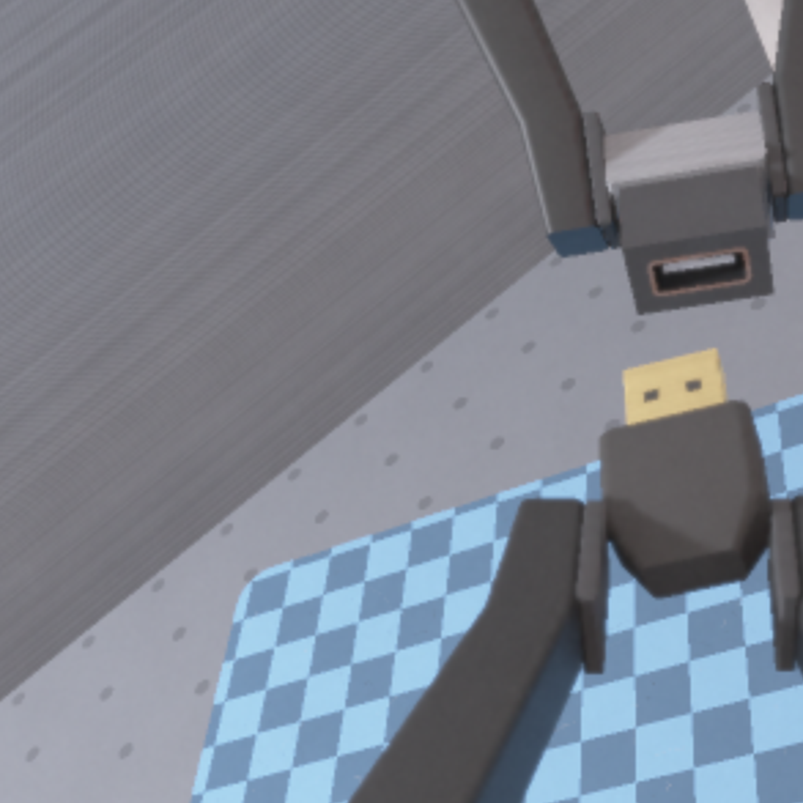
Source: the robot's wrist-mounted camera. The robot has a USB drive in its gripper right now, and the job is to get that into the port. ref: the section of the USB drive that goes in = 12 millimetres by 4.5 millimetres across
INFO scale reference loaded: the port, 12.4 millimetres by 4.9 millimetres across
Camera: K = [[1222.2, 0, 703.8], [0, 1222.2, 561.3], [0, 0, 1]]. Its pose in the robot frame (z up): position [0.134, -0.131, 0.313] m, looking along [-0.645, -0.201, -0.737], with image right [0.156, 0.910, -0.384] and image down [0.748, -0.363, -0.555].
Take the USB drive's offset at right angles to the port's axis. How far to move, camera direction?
1 mm away from the camera.
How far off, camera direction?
1 mm too close to the camera.
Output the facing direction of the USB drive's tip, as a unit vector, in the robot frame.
[-1.00, 0.09, 0.03]
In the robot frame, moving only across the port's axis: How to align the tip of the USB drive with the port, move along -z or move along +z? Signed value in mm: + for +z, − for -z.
-2
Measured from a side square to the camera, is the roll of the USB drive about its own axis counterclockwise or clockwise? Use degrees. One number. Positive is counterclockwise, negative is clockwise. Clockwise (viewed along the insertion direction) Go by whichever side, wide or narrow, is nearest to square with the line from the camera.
10
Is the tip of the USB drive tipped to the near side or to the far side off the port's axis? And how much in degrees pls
0°
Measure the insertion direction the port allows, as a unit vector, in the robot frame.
[-0.99, 0.10, 0.03]
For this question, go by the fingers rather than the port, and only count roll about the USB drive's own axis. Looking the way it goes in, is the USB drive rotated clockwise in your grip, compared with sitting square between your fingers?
No
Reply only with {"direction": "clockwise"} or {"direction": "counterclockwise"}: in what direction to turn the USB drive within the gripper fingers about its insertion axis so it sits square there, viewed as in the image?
{"direction": "clockwise"}
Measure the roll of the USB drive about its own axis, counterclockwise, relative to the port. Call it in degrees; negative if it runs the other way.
6
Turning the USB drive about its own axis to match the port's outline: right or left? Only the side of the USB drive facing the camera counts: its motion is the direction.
right
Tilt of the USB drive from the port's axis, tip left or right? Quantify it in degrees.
left, 1°
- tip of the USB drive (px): (673, 370)
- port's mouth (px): (699, 272)
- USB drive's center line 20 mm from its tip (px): (686, 492)
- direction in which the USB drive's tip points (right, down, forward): [-0.09, -0.80, 0.60]
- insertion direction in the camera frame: [-0.07, -0.80, 0.60]
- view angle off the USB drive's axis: 44°
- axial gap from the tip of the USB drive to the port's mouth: 19 mm
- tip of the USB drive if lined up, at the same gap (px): (710, 372)
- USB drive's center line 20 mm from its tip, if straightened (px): (683, 492)
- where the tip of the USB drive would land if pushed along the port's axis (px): (665, 269)
